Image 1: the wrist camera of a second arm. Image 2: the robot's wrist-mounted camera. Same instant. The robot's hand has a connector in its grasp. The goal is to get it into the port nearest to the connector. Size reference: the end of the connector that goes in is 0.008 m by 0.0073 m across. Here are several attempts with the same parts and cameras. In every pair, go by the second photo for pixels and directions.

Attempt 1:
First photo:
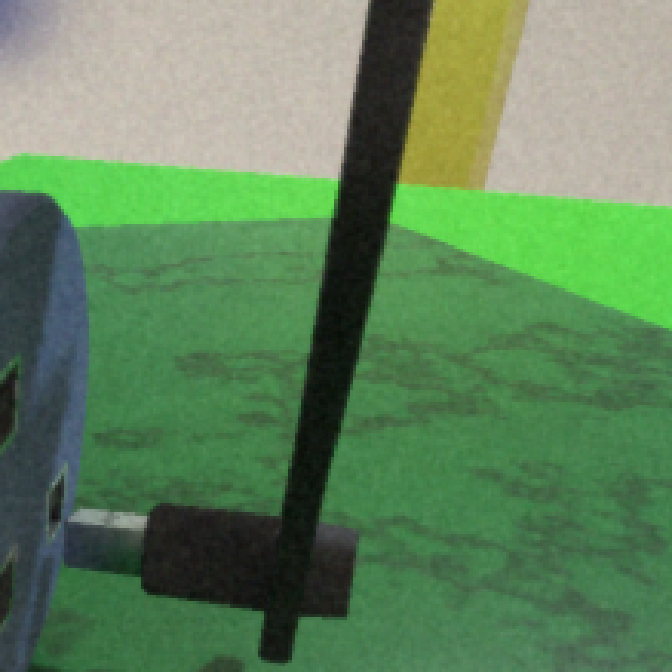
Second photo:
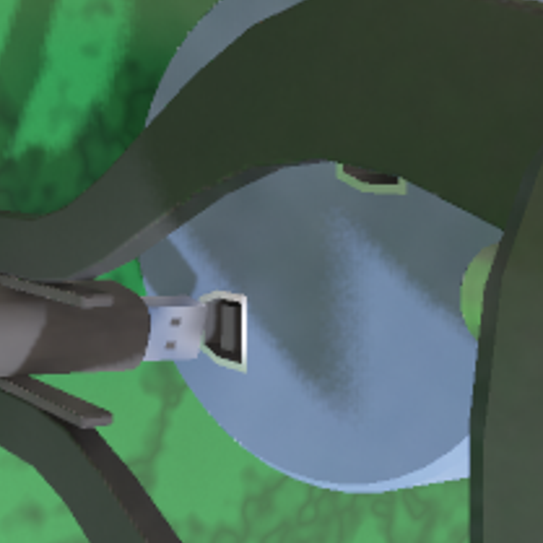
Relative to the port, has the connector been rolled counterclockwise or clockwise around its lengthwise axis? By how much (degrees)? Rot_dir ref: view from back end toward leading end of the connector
clockwise, 13 degrees
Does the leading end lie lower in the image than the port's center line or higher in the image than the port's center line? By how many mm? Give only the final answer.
higher, 1.2 mm
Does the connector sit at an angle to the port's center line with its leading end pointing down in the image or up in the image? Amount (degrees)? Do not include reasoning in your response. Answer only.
down, 2 degrees
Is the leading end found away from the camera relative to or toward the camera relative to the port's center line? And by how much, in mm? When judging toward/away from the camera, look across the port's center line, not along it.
away, 4.6 mm
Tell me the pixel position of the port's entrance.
(222, 328)

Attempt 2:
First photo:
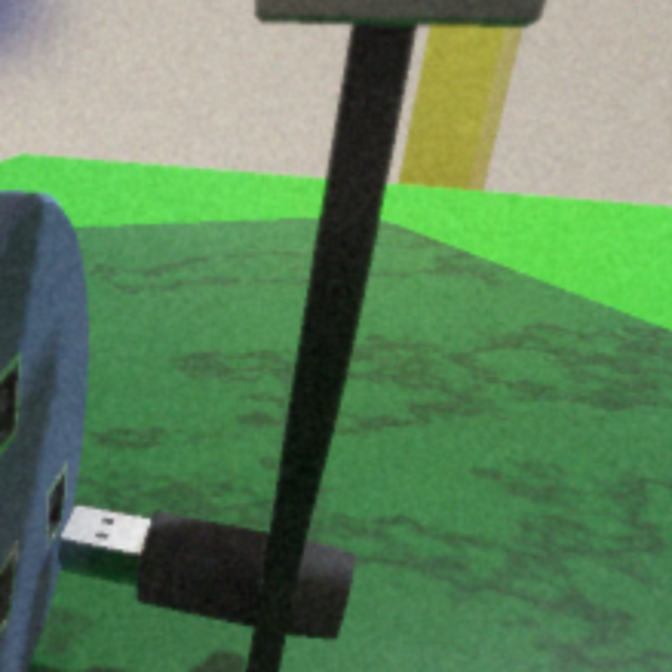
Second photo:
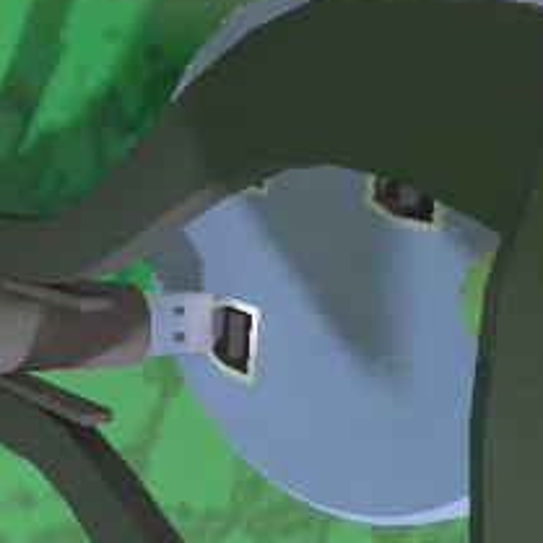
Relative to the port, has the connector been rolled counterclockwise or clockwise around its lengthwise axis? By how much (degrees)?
counterclockwise, 10 degrees
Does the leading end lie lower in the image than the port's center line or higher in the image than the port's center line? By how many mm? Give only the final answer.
higher, 2.7 mm
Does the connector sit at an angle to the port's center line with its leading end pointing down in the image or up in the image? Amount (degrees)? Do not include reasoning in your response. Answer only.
down, 2 degrees
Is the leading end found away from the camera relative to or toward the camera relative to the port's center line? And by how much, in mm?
away, 3.9 mm
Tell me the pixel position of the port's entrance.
(230, 336)

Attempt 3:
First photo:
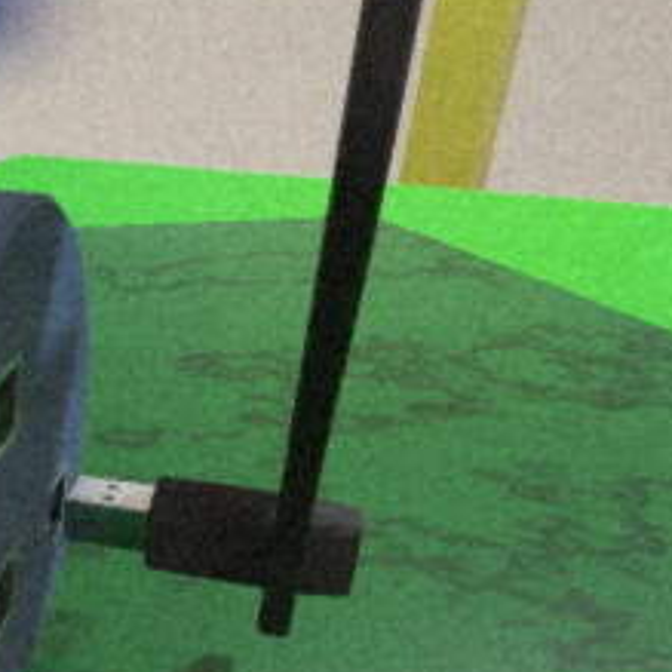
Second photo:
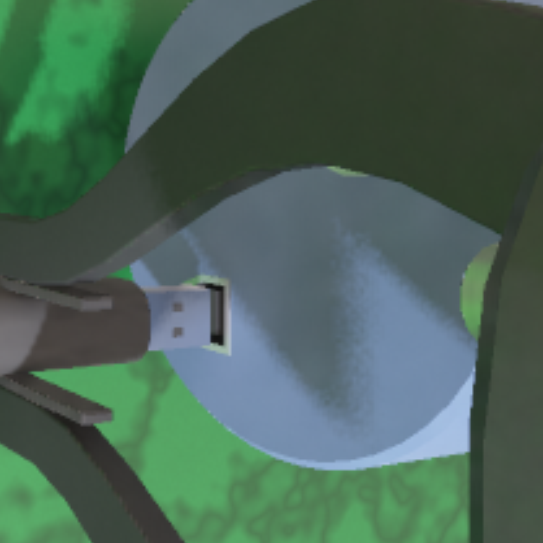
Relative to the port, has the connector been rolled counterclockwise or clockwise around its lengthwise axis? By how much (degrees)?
0 degrees
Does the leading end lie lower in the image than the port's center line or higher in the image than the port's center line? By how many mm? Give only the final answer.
0.0 mm
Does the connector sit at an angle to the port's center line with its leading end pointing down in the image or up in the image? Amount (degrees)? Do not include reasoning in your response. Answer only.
0 degrees
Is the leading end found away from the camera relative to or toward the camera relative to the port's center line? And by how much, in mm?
0.0 mm
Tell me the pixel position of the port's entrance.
(206, 311)
